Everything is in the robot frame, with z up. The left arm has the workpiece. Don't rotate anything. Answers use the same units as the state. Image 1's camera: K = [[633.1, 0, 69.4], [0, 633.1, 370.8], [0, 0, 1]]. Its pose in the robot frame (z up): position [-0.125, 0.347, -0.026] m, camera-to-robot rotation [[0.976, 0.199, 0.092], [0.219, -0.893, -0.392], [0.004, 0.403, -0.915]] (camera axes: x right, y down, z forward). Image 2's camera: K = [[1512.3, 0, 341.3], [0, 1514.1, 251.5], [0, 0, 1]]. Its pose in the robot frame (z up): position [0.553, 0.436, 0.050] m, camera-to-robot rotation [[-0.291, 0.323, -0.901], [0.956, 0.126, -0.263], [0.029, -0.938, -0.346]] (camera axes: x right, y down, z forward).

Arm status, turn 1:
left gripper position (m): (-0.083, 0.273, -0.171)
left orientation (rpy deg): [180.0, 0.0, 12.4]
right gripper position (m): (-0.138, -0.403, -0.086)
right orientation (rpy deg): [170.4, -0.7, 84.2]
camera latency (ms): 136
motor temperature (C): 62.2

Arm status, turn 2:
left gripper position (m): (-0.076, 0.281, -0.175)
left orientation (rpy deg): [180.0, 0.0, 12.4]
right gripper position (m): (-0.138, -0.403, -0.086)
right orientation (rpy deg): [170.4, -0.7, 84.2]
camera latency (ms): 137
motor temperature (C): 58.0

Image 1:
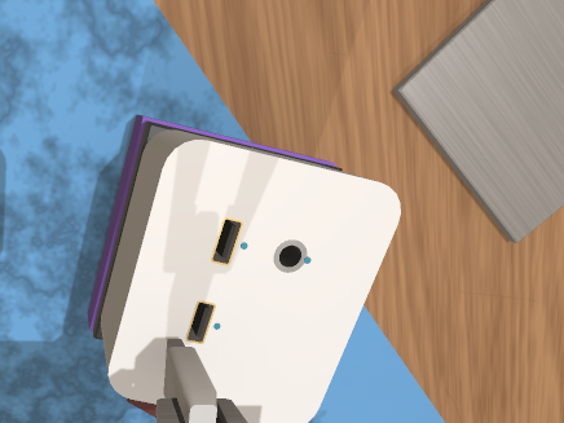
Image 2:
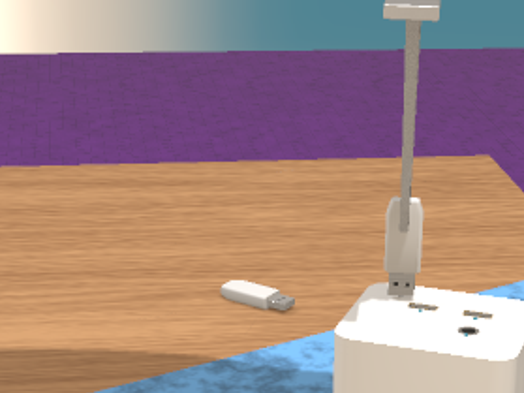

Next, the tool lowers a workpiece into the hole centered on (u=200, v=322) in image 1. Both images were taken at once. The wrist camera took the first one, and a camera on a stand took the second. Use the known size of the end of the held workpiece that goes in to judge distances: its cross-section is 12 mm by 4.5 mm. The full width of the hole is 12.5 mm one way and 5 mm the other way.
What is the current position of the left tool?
(-0.076, 0.281, -0.175)
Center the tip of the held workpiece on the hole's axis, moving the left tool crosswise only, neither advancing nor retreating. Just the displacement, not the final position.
(0.006, 0.012, 0.000)
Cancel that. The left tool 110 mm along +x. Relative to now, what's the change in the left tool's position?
(0.110, 0.000, 0.000)
